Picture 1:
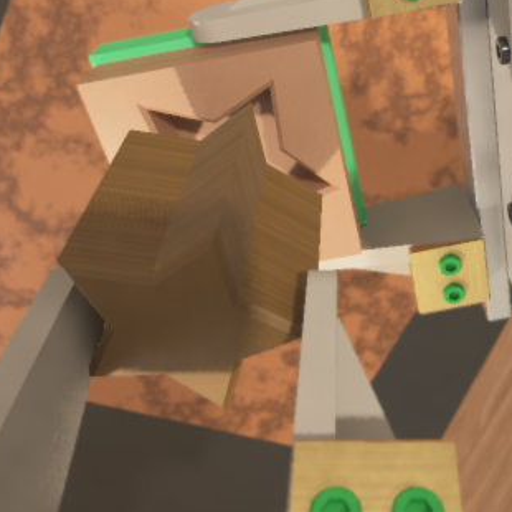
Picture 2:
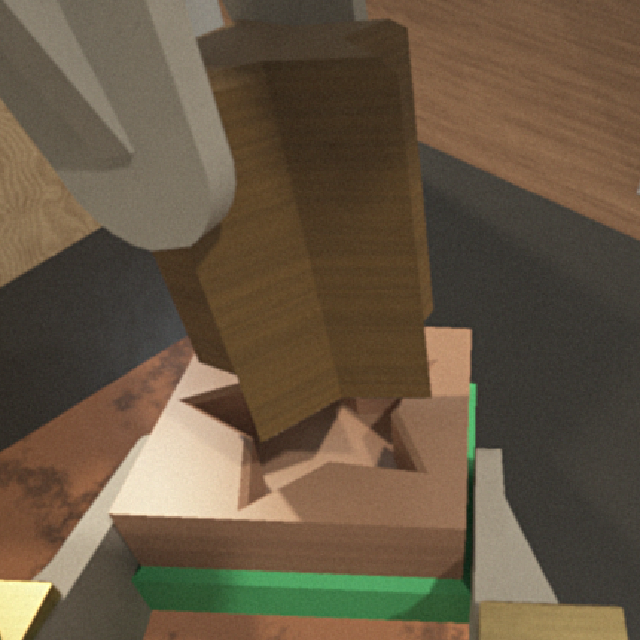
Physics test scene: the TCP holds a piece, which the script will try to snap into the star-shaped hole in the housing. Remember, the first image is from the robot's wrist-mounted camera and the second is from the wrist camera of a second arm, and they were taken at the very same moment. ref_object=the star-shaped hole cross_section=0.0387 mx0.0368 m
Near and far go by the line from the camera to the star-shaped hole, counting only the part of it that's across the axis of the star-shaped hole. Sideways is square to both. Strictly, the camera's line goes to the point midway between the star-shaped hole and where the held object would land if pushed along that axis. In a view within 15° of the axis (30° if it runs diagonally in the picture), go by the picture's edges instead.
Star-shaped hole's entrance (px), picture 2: [319, 406]
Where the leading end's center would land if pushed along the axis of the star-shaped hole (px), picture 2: [336, 407]
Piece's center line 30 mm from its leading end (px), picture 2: [276, 143]
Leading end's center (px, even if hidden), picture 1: [222, 185]
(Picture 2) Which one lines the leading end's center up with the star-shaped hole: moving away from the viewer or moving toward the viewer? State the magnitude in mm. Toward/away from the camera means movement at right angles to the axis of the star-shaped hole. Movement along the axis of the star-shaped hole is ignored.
Away, 0.8 mm
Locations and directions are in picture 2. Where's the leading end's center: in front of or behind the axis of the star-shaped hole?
In front
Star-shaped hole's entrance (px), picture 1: [231, 177]
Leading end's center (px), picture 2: [329, 362]
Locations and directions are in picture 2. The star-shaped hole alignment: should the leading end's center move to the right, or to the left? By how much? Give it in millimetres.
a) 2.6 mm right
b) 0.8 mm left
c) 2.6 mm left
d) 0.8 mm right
c
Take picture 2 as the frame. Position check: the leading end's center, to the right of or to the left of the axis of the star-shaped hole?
Right
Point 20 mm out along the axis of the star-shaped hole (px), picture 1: [218, 226]
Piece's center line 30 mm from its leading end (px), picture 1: [193, 289]
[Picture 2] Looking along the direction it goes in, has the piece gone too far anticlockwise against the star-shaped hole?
Yes
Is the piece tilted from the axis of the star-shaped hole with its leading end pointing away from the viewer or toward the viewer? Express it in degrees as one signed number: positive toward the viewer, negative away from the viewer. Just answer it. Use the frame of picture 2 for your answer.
4
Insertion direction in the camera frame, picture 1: [-0.07, -0.53, 0.85]
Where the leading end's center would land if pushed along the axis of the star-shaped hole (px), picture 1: [228, 165]
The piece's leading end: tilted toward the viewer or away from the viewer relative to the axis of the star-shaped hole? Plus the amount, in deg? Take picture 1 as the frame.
Toward, 5°
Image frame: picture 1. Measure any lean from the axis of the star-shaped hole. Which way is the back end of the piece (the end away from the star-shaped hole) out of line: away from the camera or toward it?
Away from the camera
